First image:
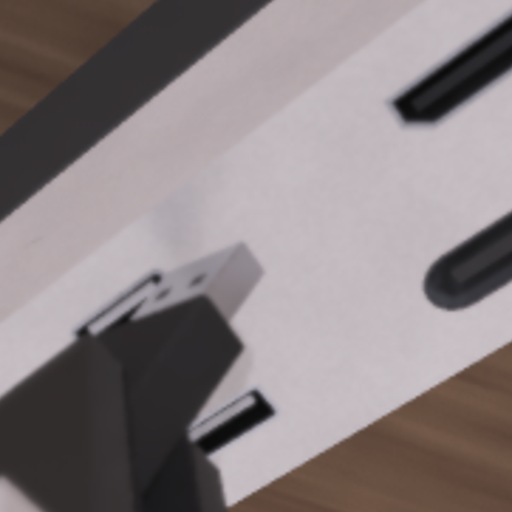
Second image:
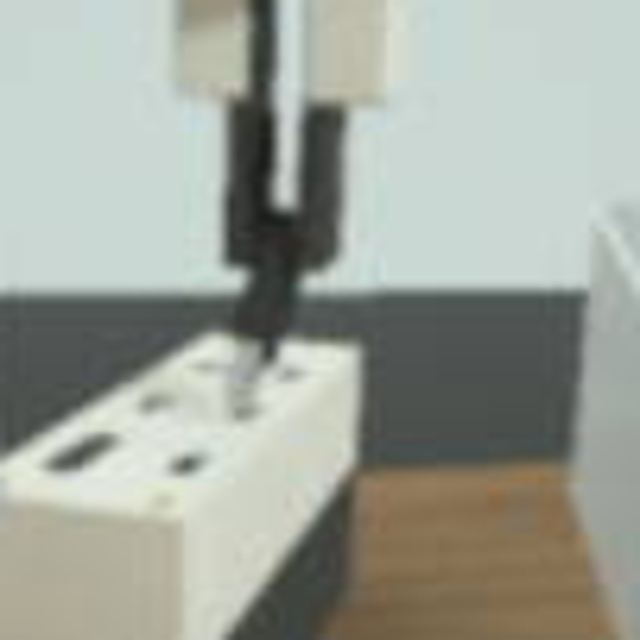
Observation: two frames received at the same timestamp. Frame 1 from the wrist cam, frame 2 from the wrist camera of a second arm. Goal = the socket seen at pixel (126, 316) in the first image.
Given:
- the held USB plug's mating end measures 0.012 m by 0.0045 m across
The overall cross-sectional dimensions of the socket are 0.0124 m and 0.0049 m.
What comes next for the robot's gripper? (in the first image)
Tilt the held USB plug's rear end 31.8° right and 10.1° to the near side, pivoting on its tip. Move the held USB plug 10.5 mm left and 6.6 mm to the far side. Then guide it straight in.
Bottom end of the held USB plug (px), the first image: [215, 271]
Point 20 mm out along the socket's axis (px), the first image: [132, 410]
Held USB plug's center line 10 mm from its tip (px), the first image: [173, 328]
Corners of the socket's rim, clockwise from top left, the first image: [73, 332], [156, 271], [182, 301], [98, 359]
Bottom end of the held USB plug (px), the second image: [234, 404]
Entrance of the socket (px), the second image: [246, 413]
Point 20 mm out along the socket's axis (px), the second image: [250, 320]
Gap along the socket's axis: 4.7 mm
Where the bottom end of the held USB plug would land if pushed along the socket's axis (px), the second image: [233, 426]
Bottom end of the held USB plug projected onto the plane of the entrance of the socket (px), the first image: [211, 252]

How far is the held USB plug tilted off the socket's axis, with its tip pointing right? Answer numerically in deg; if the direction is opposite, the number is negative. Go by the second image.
-15.2
